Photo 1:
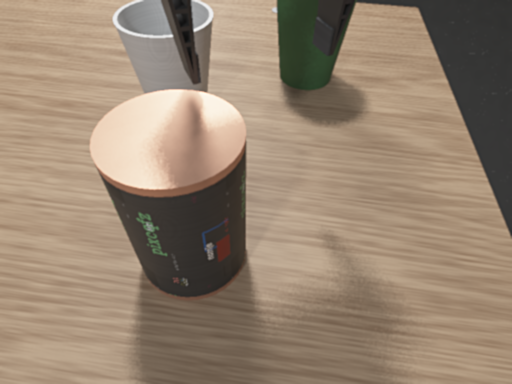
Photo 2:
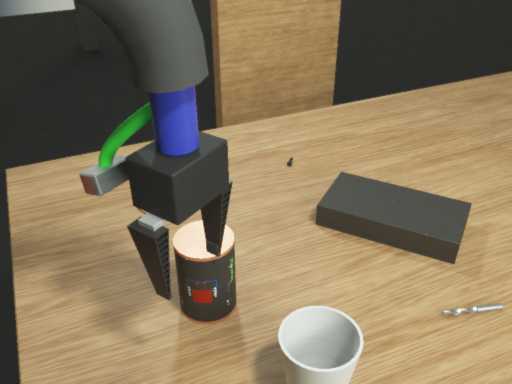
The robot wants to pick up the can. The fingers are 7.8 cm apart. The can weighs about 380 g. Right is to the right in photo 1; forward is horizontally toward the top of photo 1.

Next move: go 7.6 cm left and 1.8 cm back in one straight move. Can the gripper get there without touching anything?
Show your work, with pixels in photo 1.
Path of the gripper's tip: (261, 61) to (120, 75)
Height above the table: 11.7 cm to 11.7 cm
Nothing is in the way.
Answer: Yes.
